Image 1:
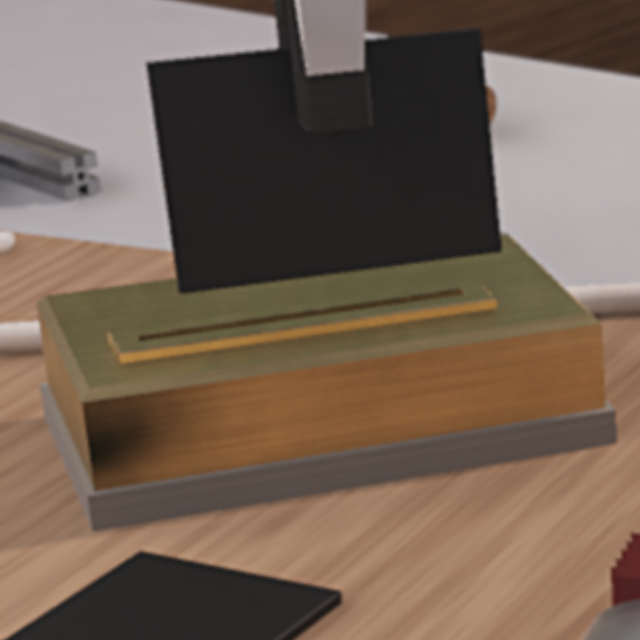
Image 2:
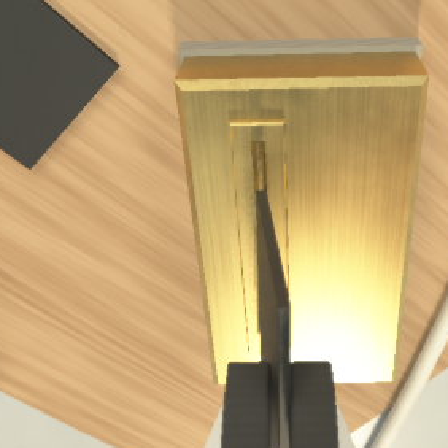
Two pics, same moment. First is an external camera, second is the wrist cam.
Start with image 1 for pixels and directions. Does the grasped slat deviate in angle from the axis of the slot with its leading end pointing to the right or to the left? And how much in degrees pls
Right, 1°
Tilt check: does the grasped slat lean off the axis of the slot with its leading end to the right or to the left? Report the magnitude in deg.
Right, 1°
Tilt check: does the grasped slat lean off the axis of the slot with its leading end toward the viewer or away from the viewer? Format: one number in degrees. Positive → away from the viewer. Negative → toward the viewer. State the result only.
-8
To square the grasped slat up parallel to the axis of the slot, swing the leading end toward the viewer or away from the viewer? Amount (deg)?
Away, 8°
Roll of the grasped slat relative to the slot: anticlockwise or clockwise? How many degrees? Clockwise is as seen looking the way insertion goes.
Clockwise, 2°
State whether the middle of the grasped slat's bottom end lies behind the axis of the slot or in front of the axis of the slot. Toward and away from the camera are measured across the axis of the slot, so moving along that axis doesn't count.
Behind
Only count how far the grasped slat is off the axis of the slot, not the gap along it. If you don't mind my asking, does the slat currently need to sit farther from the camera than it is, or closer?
closer
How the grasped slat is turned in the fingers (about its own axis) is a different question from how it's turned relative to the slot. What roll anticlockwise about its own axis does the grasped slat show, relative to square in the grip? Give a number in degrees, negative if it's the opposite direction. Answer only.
0
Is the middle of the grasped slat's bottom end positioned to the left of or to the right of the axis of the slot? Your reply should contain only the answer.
Right
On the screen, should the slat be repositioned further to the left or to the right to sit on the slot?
It should be repositioned further to the left.
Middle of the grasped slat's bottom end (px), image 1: (343,271)
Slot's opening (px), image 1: (304,314)
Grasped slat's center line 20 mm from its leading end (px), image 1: (329,160)
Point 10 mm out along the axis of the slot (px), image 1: (299,261)
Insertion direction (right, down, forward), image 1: [0.01, 0.89, 0.46]
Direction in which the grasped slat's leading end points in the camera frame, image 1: [0.06, 0.94, 0.34]
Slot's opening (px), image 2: (263,252)
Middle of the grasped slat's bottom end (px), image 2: (263,294)
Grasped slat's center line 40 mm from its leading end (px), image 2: (284,425)
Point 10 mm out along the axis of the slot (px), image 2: (262,276)
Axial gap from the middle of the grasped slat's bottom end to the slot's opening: 7.0 mm
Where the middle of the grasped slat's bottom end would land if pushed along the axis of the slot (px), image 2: (264,276)
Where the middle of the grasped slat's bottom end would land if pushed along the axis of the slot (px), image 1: (346,308)
